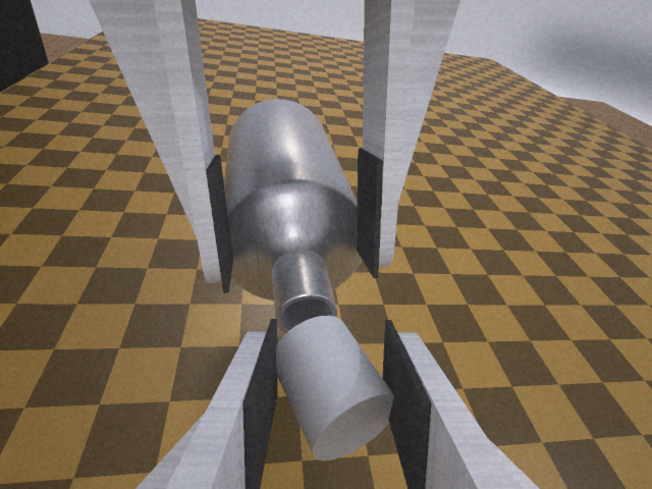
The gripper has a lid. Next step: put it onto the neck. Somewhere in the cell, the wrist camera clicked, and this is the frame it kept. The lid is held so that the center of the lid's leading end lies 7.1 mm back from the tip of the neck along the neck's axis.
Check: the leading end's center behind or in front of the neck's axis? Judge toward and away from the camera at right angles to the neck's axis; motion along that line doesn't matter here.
behind
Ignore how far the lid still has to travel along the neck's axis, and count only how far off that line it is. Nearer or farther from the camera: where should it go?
nearer
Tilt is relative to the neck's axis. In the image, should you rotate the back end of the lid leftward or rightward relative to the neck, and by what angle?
Leftward, 17°
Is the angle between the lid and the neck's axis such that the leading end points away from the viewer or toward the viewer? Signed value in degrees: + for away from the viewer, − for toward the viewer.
-3
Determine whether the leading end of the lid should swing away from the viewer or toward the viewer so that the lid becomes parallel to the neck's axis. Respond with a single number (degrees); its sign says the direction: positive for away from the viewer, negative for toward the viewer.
3
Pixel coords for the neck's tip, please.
(306, 317)
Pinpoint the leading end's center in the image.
(309, 345)
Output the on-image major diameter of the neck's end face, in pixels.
62 px
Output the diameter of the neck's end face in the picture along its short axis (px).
42 px
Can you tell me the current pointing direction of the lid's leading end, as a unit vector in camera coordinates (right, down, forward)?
[-0.46, -0.54, 0.71]
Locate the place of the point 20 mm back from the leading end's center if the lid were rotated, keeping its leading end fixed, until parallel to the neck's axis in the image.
(321, 417)
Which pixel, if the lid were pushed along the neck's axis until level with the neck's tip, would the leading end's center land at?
(306, 325)
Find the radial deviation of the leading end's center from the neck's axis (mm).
3.1 mm
